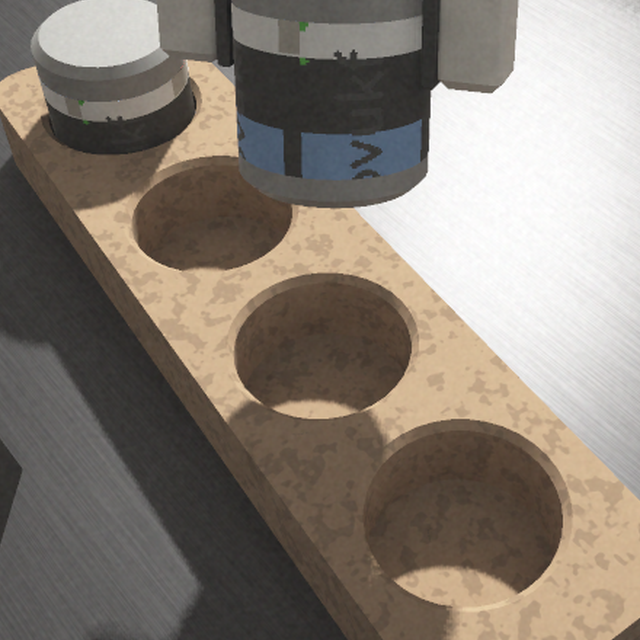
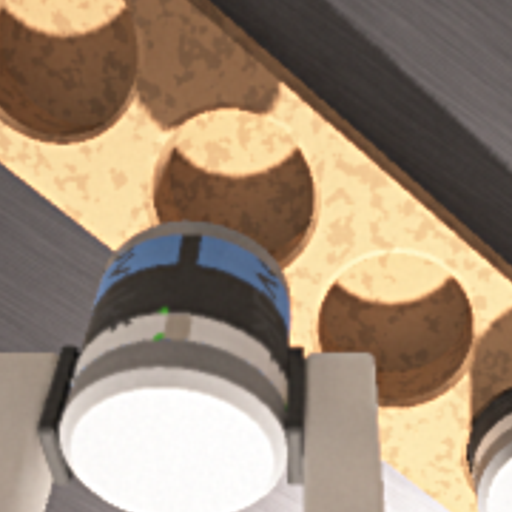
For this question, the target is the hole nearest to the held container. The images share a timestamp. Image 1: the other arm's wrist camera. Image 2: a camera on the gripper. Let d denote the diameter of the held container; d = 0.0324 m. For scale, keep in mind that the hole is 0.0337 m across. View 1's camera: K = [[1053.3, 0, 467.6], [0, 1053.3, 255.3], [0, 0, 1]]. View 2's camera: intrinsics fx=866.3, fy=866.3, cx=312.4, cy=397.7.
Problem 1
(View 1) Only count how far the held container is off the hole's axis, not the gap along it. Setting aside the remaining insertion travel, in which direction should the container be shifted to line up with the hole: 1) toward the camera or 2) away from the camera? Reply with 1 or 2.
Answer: 1

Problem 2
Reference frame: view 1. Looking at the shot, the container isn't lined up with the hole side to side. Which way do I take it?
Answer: Left

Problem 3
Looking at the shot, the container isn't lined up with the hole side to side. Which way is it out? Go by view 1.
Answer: Right

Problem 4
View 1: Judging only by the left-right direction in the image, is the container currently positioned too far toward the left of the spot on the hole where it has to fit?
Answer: No

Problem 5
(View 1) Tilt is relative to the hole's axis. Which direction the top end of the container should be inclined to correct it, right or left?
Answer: It should be inclined to the left.

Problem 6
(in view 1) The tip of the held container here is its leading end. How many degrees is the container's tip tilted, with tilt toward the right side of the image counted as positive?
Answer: -3°

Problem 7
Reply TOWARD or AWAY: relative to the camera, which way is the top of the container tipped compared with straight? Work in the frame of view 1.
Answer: AWAY
